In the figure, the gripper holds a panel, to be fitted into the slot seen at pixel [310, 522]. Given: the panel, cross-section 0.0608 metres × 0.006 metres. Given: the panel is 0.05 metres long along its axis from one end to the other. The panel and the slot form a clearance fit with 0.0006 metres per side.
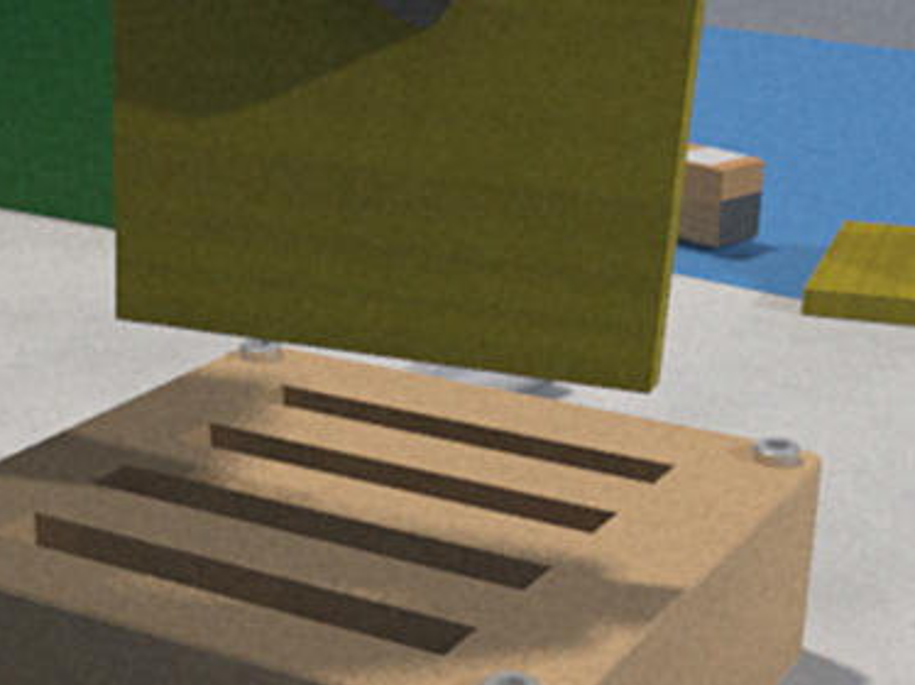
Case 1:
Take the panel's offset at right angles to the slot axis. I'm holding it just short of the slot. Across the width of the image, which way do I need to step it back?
To the left.

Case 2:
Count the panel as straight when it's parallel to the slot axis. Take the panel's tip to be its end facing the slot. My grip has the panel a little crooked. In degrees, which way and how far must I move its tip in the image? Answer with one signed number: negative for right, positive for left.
-5°

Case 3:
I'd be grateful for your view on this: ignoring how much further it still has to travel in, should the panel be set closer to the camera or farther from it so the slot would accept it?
farther

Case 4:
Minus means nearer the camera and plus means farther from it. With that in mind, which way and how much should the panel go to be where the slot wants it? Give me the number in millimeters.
+7.0 mm

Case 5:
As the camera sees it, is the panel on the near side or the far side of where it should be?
the near side

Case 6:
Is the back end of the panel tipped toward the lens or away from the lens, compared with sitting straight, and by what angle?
Away from the lens, 7°
